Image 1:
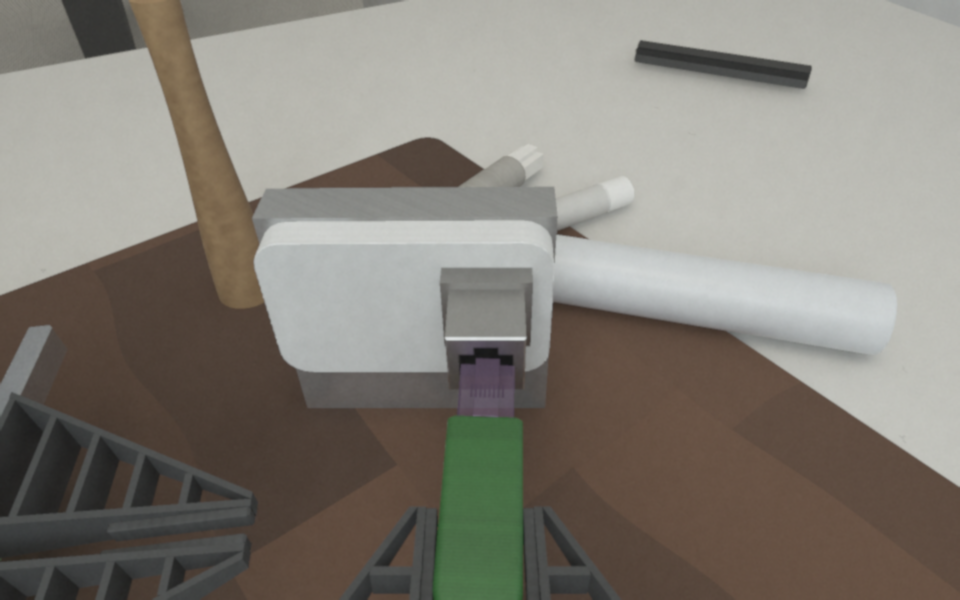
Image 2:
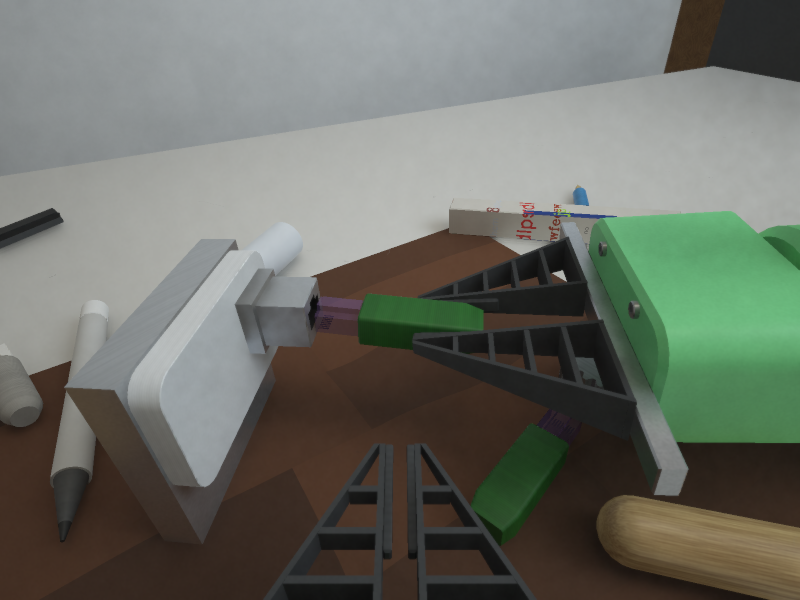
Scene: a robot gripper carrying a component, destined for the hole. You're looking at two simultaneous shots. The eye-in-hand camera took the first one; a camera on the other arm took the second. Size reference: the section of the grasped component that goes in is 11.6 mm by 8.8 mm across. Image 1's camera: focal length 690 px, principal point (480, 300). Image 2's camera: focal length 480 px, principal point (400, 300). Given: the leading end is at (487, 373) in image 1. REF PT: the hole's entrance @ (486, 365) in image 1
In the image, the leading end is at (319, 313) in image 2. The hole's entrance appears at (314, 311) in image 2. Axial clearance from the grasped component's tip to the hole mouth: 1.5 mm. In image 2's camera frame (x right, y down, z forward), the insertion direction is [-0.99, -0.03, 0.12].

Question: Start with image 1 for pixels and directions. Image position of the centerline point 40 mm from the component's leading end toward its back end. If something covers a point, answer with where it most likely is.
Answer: (480, 549)
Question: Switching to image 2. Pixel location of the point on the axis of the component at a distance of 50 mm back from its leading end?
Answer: (465, 329)
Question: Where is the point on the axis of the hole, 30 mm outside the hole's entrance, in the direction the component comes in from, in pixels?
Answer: (401, 314)
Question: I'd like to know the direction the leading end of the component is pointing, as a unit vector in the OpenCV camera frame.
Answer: [-0.99, -0.10, 0.10]
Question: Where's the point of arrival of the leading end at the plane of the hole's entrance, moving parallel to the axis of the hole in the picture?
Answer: (315, 313)
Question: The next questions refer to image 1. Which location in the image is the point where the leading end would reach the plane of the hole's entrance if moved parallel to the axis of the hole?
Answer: (487, 368)
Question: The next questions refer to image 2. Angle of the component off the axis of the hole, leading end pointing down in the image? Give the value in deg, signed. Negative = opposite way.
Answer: -4
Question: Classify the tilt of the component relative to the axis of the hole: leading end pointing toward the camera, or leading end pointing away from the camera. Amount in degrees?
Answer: Toward, 1°
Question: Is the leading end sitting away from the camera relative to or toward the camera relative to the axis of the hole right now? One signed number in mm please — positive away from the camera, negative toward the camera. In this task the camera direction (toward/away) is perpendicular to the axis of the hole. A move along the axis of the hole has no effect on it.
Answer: +0.9
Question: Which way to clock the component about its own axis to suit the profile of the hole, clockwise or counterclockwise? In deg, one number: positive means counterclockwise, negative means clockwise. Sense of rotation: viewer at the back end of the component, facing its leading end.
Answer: +1
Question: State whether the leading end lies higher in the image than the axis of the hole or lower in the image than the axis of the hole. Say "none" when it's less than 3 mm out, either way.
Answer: none
